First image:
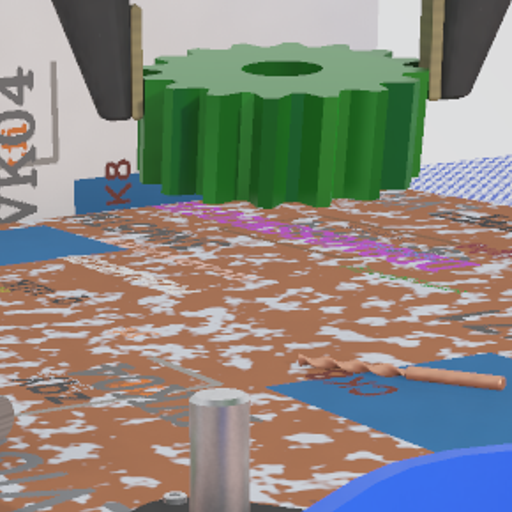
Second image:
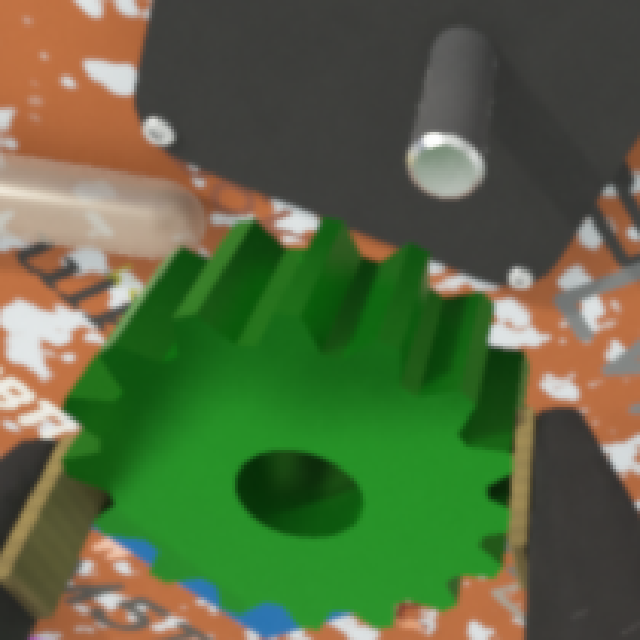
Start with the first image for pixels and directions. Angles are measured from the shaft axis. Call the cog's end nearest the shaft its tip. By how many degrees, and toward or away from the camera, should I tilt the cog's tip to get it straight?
7 degrees, toward the camera.

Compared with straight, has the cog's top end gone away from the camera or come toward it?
Toward

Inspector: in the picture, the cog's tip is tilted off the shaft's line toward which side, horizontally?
Left

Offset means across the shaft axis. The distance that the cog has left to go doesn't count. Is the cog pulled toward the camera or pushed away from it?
pushed

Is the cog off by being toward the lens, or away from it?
Away from the lens, 8 mm.

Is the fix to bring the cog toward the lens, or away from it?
Toward the lens, 8 mm.

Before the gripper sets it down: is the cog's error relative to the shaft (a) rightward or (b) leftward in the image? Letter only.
a

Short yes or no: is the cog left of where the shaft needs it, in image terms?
No
